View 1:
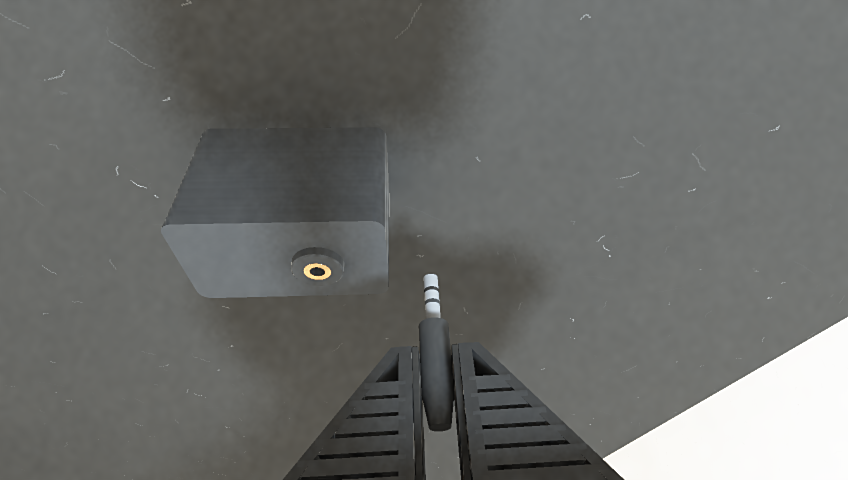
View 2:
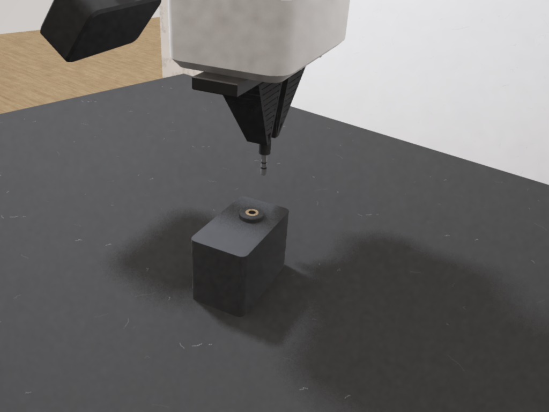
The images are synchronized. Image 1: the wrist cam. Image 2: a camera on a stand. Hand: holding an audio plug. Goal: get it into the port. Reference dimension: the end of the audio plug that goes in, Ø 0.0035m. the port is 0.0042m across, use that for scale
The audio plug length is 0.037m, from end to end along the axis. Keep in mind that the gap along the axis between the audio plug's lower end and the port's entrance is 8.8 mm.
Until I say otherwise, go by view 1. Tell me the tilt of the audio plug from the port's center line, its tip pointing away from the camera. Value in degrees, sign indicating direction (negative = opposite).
0

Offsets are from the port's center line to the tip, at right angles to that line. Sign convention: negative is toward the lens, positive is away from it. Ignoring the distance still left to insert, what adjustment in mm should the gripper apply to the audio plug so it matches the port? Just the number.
11
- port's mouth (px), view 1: [317, 271]
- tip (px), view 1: [430, 276]
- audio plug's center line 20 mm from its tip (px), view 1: [435, 349]
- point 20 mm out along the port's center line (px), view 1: [308, 337]
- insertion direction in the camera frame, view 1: [-0.05, -0.76, 0.65]
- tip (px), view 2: [263, 174]
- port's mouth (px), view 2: [252, 212]
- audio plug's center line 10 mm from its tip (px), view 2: [264, 159]
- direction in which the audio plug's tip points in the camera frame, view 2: [-0.06, 0.87, 0.49]
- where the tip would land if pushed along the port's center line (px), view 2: [262, 187]
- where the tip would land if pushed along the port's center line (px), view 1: [428, 249]
